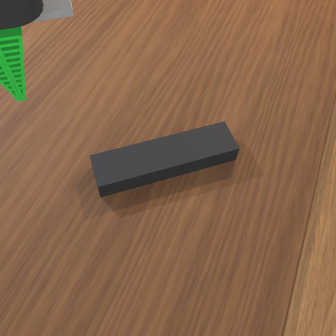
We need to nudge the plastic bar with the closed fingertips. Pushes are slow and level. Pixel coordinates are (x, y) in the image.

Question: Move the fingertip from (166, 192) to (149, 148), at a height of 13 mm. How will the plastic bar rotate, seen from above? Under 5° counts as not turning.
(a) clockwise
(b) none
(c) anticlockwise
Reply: a
